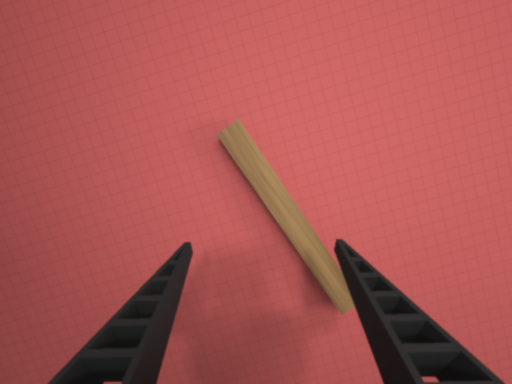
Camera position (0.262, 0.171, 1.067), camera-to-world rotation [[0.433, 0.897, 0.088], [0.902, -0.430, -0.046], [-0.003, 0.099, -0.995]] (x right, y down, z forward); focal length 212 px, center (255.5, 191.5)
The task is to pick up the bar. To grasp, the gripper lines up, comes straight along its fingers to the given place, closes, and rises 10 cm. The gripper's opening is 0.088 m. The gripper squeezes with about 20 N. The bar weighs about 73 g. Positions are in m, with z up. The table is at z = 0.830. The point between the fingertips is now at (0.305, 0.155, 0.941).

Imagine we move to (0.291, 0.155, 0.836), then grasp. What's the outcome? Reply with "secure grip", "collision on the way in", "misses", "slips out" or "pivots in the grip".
collision on the way in
